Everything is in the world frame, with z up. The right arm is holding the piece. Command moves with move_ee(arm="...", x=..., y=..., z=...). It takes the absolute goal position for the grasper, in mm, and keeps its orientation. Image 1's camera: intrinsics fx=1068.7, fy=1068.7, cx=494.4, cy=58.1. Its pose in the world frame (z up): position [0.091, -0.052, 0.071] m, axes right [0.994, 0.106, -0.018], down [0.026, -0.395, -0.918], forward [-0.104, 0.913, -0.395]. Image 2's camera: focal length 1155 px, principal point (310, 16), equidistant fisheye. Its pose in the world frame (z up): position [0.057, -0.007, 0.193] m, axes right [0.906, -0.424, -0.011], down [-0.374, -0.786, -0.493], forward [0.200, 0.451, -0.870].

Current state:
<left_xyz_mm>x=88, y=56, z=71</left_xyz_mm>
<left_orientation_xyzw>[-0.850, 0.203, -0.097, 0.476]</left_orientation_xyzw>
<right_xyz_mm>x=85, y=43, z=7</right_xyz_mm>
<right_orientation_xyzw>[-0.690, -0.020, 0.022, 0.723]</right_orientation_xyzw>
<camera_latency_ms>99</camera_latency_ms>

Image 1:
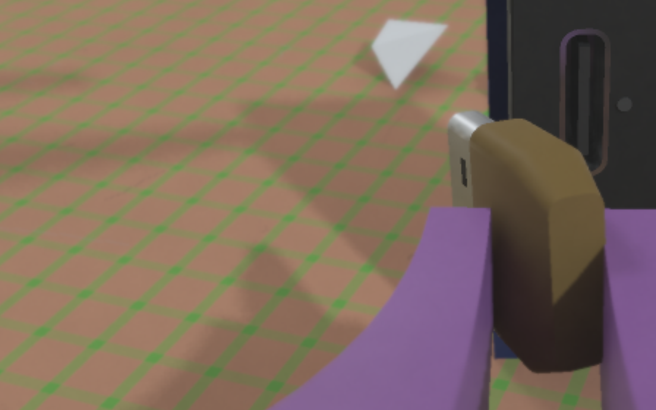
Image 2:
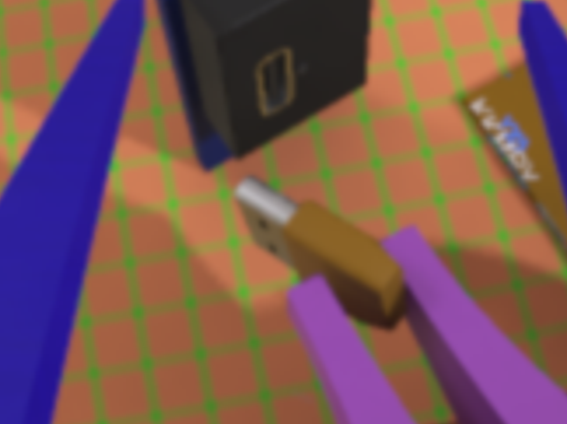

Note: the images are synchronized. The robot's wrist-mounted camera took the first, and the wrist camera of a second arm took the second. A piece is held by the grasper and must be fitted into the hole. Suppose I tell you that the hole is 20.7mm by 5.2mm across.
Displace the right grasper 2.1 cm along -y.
move_ee(arm="right", x=85, y=22, z=7)
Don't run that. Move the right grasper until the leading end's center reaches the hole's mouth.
move_ee(arm="right", x=98, y=62, z=10)
